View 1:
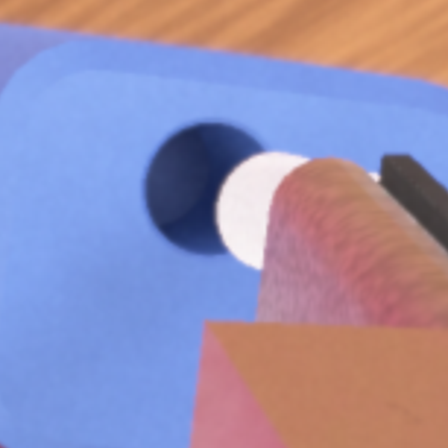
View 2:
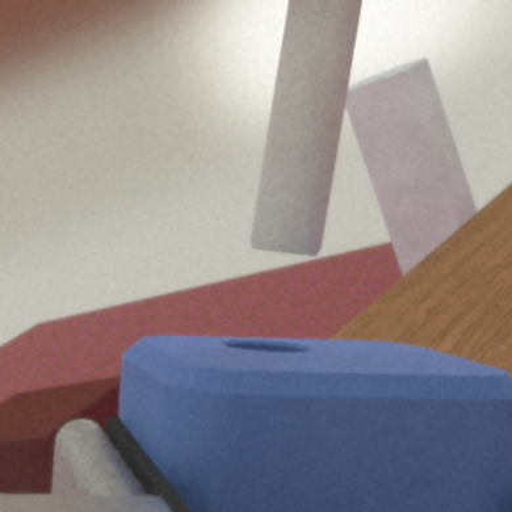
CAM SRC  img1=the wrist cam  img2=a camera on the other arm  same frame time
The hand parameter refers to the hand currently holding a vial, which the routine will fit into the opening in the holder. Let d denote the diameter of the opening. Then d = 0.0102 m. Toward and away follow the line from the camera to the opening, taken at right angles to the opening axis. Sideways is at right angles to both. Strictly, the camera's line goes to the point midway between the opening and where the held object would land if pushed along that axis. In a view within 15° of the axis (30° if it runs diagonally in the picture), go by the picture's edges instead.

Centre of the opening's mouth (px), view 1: (212, 189)
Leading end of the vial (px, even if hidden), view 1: (269, 210)
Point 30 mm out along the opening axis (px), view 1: (332, 235)
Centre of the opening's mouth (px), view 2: (266, 345)
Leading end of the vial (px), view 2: (283, 252)
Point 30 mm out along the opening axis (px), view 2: (286, 95)
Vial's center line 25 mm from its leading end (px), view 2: (318, 41)
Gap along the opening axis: 11.5 mm
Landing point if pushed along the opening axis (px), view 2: (276, 346)
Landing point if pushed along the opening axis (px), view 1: (227, 194)
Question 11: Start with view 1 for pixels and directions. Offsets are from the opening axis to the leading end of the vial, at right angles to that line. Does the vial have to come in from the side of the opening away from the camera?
Yes
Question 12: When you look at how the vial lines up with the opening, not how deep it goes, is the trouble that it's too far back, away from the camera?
Yes
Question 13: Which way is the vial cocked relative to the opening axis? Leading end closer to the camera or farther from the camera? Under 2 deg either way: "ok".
Closer
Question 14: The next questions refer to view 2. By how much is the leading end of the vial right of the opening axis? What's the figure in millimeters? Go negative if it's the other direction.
1.2
